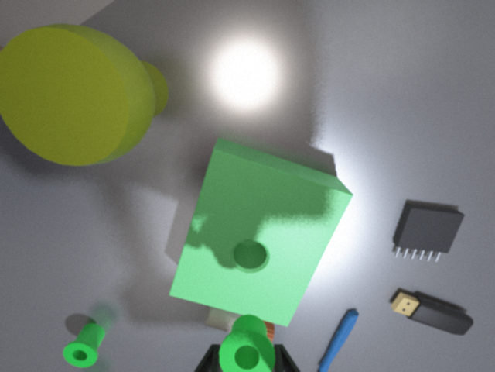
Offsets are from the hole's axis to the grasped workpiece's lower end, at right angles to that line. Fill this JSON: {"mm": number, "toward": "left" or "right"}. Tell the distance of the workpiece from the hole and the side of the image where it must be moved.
{"mm": 1.1, "toward": "right"}

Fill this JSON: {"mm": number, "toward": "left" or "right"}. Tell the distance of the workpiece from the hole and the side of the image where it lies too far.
{"mm": 1.1, "toward": "left"}

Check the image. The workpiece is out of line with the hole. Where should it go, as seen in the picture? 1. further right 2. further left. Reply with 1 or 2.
1

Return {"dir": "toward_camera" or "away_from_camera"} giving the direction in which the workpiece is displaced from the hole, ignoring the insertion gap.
{"dir": "away_from_camera"}

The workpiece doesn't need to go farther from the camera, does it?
No, it doesn't.

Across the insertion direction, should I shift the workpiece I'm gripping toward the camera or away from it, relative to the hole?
I should shift it toward the camera.

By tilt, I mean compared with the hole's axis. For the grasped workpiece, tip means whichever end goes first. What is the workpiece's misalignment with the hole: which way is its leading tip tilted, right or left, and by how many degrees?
Right, 3 degrees

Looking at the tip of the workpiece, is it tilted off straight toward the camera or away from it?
Away
